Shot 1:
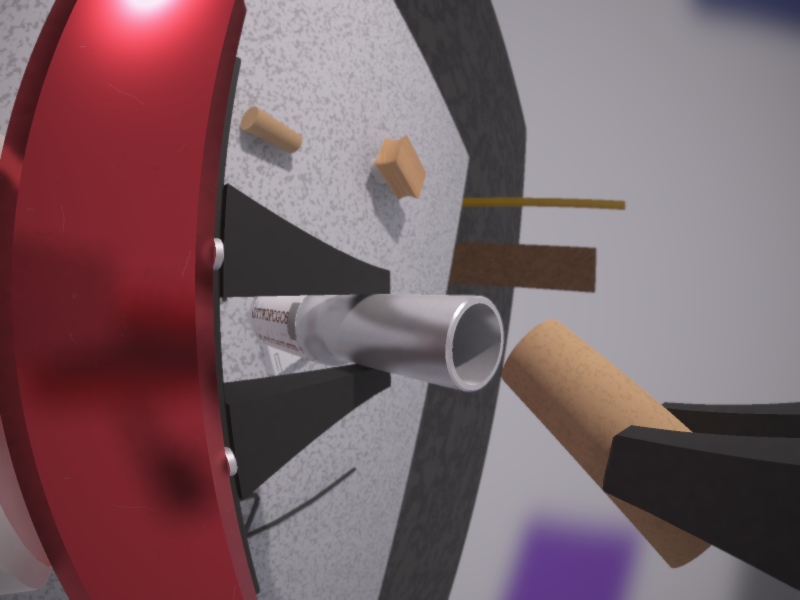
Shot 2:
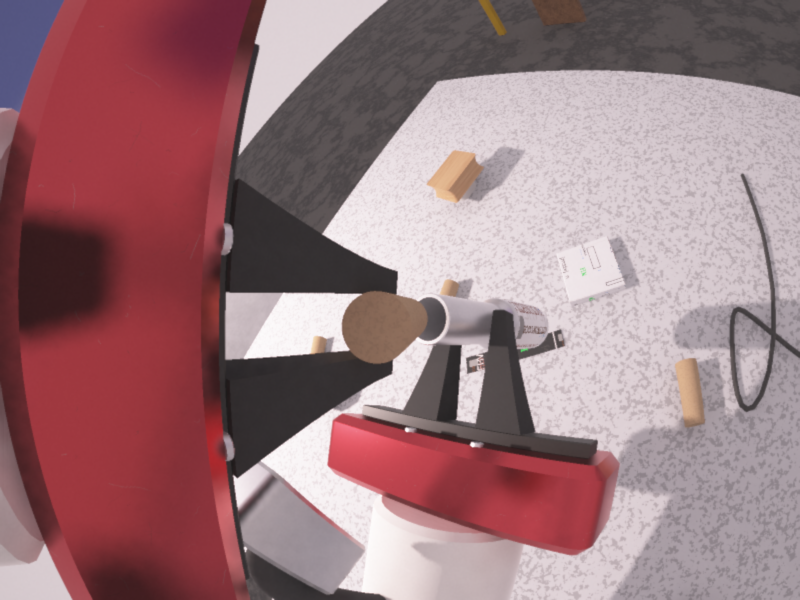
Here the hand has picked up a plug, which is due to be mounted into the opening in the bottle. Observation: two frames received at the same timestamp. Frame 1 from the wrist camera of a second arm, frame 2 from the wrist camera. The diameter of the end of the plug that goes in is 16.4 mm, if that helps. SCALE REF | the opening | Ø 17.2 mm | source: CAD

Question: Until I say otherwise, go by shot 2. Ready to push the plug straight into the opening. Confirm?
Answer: Not yet. Swing the plug's tail end 3.3° toward the top of the picture and 31.8° away from the viewer, pivoting on its tip. Then slide it straight in.
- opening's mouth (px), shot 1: (478, 344)
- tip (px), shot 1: (532, 352)
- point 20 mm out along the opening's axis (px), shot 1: (567, 354)
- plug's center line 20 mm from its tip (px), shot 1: (609, 424)
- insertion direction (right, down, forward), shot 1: [-0.66, -0.02, 0.75]
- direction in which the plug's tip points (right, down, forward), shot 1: [-0.49, -0.54, 0.68]
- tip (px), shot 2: (406, 318)
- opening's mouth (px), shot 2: (428, 319)
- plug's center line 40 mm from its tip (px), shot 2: (381, 326)
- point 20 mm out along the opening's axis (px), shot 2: (392, 316)
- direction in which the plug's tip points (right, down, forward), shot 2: [0.18, 0.00, 0.98]
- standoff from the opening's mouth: 0.0130 m
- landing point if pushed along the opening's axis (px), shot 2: (428, 320)
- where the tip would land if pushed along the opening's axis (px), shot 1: (477, 345)
